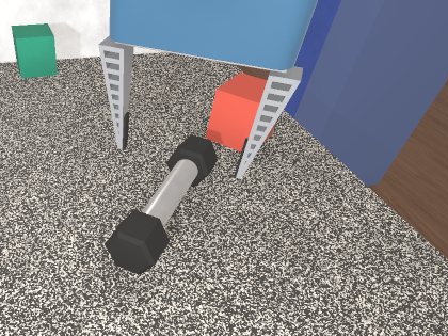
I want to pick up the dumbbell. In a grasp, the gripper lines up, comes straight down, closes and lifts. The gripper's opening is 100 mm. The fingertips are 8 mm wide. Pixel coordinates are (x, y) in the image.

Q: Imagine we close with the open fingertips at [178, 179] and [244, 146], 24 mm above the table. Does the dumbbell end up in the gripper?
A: No
